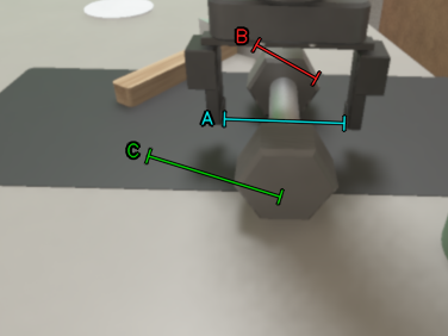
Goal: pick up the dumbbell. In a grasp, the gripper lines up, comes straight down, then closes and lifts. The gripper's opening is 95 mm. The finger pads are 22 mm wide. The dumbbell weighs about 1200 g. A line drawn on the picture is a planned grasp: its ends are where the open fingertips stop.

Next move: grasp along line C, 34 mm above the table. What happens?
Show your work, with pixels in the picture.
Open fingertips: (148, 156) and (280, 196)
Way in: clear.
The fingers overlap it by 23 mm from their tips.
They only catch its edge, so the first finger pushes it aside.
Answer: A finger catches its edge, and pushes it aside.
